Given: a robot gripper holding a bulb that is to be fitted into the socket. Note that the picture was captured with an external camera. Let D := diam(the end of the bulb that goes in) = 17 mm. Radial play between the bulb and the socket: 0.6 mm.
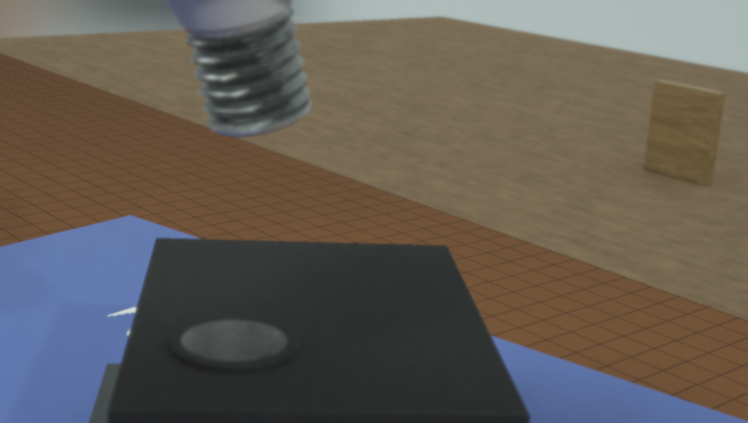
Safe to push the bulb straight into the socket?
Not yet. Tilt the bulb's top 13.8 degrees right and 8.1 degrees away from the camera, pivoting on its bottom. Shift the bulb 3 mm left and 8 mm away from the camera. Then push it straight in.
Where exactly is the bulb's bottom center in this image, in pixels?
x=260, y=116
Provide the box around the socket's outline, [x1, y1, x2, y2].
[181, 320, 286, 361]
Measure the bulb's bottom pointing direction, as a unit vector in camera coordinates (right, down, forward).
[0.17, 0.89, 0.43]
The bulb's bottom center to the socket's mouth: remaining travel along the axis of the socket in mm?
41 mm
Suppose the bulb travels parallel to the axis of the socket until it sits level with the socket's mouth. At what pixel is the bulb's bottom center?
x=253, y=359
